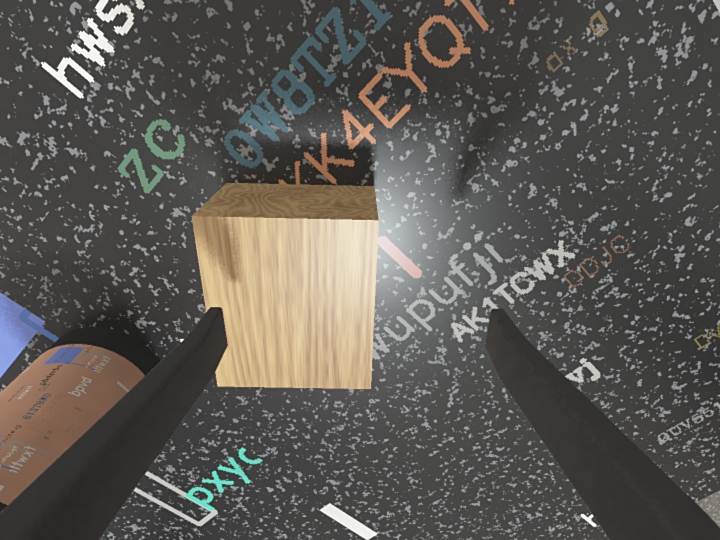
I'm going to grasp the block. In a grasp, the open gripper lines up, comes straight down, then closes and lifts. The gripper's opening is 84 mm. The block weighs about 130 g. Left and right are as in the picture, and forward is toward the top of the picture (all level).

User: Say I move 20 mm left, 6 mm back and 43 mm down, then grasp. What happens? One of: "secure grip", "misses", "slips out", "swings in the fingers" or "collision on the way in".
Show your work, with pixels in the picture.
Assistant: Open fingertips: [206, 281] and [409, 282]
Their height above the table: 28 mm
Way in: clear.
The fingers overlap it by 17 mm from their tips.
Width at the pads: 64 mm
Once gripped, the pads press on it head-on.
Weight: about 130 g
Center of mass: [297, 284], 4 mm horizontally from the middle of where it's gripped
The pads can hold that.
Answer: secure grip

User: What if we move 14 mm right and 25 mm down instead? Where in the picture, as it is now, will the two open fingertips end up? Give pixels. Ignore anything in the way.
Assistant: [281, 289] and [507, 291]

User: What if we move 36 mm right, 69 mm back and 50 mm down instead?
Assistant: [345, 389] and [515, 390]

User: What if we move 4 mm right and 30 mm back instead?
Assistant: [248, 400] and [487, 401]

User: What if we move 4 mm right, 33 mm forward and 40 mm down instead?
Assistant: [255, 192] and [482, 193]

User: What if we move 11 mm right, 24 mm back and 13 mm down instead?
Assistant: [273, 363] and [500, 364]

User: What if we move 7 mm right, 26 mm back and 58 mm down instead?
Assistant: [281, 304] and [462, 305]

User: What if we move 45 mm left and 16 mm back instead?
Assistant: [98, 368] and [349, 369]
